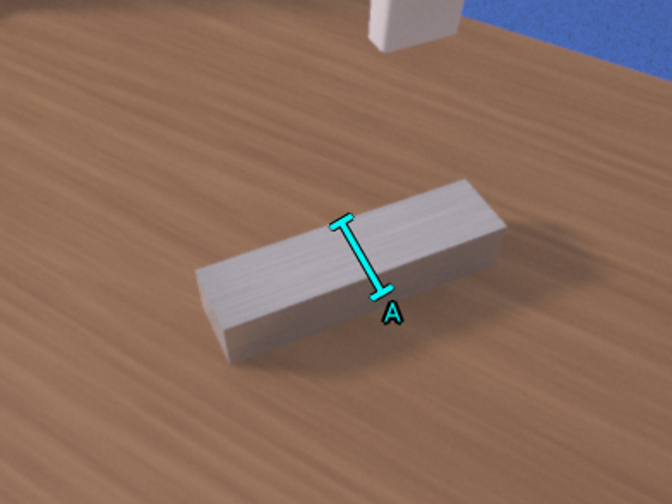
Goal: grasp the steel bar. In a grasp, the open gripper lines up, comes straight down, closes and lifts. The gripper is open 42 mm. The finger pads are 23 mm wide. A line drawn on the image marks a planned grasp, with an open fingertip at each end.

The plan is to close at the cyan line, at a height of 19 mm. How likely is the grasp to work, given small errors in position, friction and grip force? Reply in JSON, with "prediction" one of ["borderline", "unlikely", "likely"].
{"prediction": "likely"}
